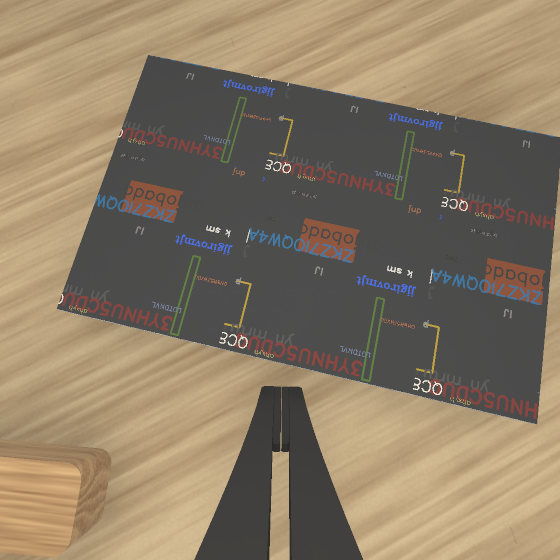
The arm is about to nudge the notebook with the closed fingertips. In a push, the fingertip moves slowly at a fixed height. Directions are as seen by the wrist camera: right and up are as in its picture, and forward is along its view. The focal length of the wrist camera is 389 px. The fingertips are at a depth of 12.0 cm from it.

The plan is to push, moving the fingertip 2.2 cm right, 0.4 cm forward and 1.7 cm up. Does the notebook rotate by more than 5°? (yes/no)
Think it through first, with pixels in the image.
The push goes from [281, 390] to [351, 335].
In the image, it goes mostly right.
The center of mass is at [319, 226].
The push's line passes below the center of mass.
Pushing right, below the center of mass, turns it counterclockwise.
Answer: yes

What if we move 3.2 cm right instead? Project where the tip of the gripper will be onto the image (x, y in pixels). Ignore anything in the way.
[384, 390]
